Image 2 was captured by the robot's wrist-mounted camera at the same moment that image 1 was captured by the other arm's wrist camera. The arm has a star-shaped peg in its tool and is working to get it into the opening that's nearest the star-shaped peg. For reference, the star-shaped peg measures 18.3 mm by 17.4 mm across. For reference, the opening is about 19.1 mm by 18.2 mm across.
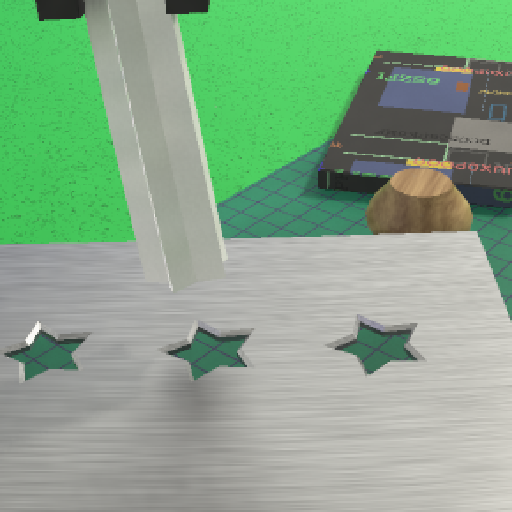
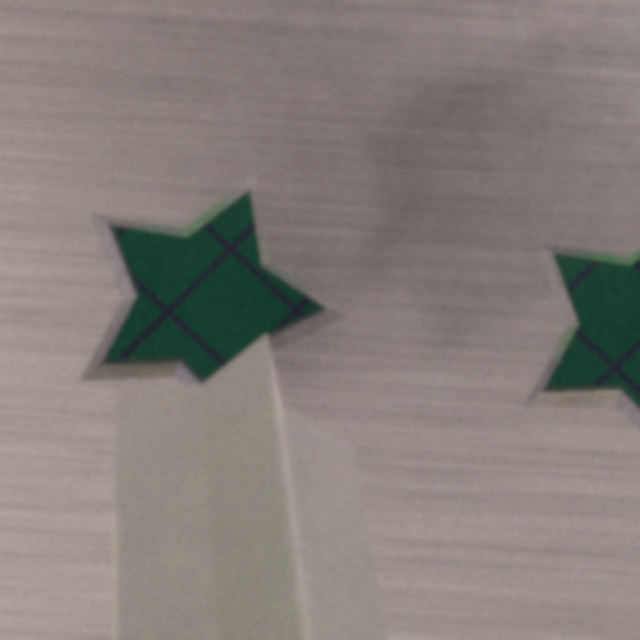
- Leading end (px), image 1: [190, 274]
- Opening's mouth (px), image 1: [210, 348]
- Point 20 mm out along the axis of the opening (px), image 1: [204, 270]
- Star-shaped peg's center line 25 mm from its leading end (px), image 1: [165, 160]
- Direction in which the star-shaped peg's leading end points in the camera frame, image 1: [0.18, 0.94, 0.29]
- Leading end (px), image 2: [222, 443]
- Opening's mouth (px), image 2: [203, 304]
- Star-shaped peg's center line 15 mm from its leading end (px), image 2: [232, 570]
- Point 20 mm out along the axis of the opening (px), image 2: [172, 395]
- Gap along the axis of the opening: 16 mm
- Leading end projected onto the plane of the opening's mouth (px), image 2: [241, 368]
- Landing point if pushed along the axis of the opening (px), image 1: [195, 334]
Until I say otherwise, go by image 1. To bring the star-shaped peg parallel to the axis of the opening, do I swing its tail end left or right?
Right
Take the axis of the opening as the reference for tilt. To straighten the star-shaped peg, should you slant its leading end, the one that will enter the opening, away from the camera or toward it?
away
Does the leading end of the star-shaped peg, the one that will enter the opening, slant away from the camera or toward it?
toward
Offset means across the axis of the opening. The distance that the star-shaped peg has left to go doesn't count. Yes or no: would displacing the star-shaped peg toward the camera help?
Yes
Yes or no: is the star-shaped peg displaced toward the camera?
No
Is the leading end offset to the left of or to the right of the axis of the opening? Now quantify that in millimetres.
Left, 3 mm
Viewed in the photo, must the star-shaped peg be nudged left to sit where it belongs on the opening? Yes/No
No
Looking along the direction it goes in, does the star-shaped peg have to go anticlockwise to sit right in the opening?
No
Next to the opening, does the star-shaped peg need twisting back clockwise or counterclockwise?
clockwise
